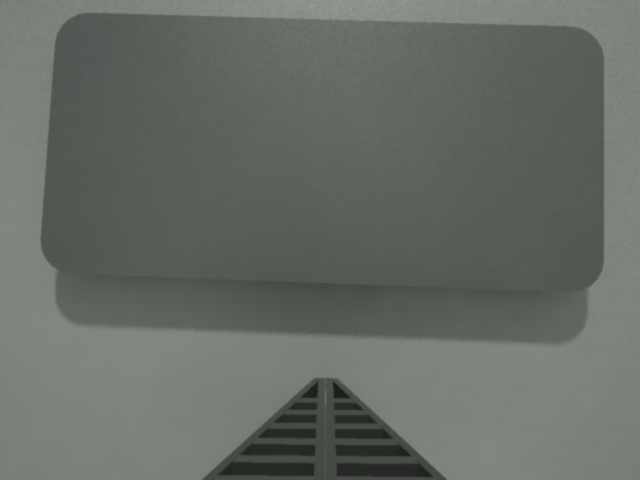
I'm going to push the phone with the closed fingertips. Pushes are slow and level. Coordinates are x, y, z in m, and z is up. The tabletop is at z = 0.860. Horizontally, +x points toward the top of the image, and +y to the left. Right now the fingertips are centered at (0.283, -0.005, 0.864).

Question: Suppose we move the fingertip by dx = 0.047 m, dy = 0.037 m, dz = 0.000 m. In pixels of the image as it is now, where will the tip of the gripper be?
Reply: (184, 206)

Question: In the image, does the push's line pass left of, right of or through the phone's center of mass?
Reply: Left of it

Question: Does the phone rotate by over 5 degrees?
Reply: Yes

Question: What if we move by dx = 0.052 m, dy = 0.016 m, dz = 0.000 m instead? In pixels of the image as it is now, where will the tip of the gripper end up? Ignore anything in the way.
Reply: (264, 186)

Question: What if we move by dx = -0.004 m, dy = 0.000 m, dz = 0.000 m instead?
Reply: (325, 401)

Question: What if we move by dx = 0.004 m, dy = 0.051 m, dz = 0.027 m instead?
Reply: (70, 399)

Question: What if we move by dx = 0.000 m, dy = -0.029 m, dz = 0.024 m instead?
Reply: (469, 417)
